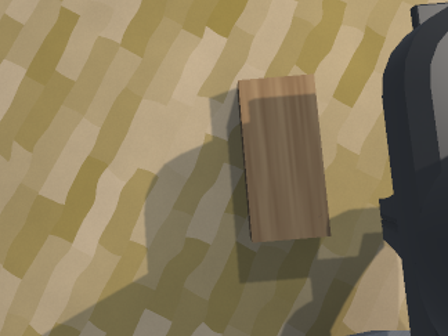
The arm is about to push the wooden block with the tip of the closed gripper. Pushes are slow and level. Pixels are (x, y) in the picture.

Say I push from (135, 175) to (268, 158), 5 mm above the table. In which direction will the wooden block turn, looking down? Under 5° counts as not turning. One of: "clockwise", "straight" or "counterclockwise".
straight
